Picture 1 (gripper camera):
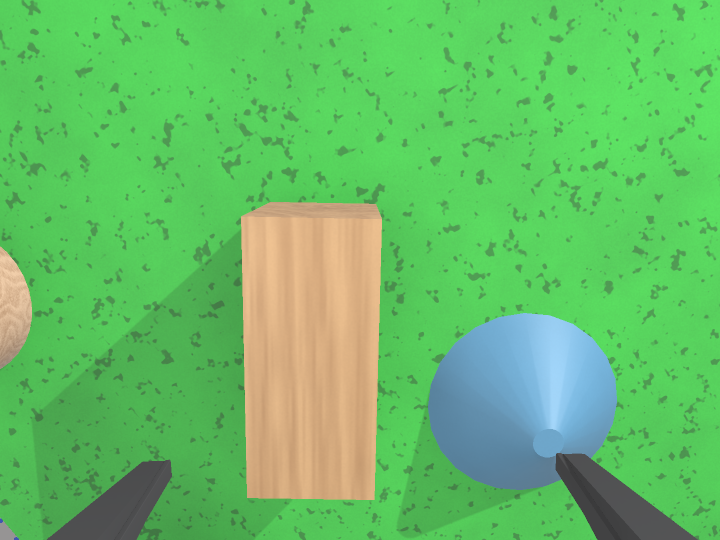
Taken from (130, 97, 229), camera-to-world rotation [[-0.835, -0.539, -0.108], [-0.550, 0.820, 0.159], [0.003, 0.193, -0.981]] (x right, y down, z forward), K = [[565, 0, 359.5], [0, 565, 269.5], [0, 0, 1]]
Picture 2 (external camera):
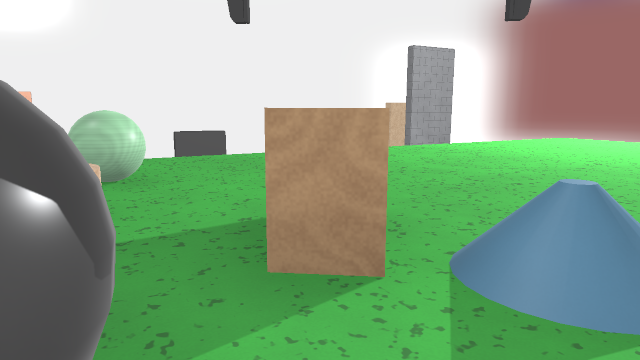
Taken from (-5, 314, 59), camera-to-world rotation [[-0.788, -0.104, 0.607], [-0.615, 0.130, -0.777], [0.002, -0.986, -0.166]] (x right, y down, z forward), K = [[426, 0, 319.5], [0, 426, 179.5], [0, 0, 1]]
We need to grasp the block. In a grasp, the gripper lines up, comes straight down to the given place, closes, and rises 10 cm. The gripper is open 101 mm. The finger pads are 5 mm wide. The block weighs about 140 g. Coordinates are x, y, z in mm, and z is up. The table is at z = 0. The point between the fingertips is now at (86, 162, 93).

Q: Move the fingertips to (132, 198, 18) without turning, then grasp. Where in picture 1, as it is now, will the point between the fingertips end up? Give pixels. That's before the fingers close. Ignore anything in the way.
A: (214, 375)

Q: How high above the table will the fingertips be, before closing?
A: 18 mm

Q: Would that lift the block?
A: No

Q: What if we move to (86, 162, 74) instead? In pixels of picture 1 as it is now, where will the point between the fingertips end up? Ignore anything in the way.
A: (362, 430)

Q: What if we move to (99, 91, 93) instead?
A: (479, 213)
